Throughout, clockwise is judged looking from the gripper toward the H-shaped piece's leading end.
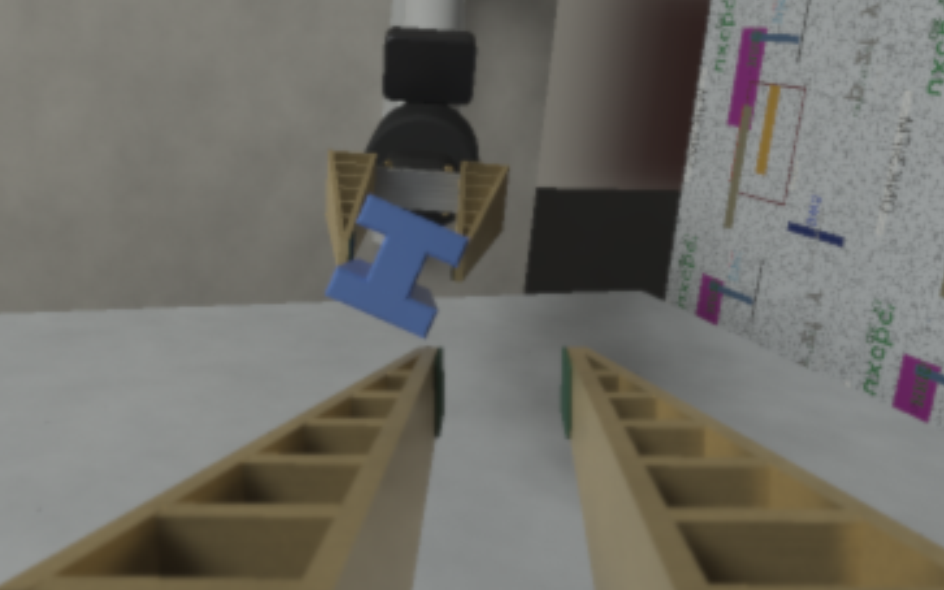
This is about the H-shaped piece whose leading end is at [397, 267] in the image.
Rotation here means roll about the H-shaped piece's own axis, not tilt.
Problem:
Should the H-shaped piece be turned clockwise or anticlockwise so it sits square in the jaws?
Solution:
Clockwise
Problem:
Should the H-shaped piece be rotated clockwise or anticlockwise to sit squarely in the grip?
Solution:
Clockwise
